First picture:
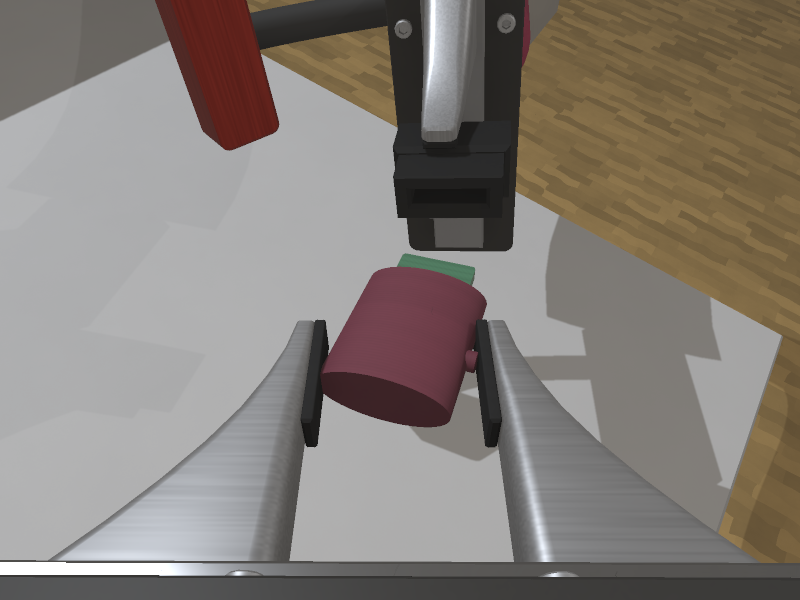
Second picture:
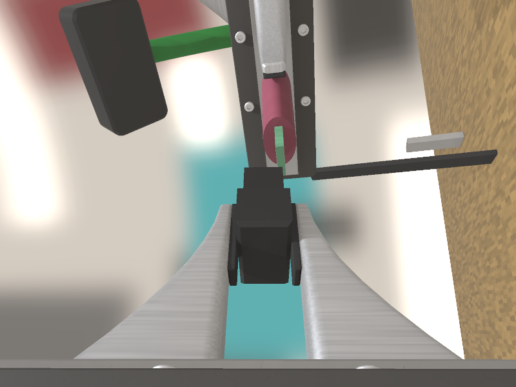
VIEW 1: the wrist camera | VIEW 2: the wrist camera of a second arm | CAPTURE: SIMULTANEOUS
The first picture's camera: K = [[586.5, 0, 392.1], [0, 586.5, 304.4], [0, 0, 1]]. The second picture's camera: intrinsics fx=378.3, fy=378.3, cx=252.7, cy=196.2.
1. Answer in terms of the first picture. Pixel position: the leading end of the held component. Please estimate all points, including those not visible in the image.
(439, 264)
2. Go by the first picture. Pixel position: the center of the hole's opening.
(448, 198)
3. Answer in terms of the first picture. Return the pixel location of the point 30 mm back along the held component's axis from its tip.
(394, 368)
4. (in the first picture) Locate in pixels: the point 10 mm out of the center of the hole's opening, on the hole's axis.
(444, 224)
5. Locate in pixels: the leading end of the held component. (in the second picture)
(280, 161)
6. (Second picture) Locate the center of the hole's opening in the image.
(263, 196)
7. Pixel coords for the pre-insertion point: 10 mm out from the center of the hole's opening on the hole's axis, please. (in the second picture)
(263, 175)
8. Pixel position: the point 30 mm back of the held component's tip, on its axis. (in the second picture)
(277, 103)
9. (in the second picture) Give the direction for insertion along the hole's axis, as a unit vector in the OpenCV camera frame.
[-0.01, 0.69, -0.72]
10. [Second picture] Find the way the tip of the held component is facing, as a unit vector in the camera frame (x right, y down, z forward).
[0.00, 0.81, -0.58]
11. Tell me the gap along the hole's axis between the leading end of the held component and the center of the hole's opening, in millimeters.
16 mm
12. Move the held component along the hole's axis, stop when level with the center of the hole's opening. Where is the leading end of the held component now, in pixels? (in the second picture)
(282, 193)
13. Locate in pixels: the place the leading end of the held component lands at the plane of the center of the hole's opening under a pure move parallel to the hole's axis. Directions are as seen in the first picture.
(445, 220)
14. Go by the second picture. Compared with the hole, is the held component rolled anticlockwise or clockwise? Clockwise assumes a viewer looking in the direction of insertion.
Clockwise
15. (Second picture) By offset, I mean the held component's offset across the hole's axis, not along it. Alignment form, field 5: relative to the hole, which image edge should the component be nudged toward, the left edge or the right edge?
Left edge
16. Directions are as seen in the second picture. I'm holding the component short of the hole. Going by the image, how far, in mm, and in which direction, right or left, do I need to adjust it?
6 mm, left
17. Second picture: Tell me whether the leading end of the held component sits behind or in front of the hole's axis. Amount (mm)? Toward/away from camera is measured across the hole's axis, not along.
In front, 1 mm
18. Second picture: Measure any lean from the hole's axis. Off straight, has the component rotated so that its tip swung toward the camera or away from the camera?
Away from the camera
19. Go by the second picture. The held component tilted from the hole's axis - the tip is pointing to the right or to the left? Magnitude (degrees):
Right, 0.2 degrees
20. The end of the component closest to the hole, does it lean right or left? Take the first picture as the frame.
It leans right.
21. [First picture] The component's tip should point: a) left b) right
a
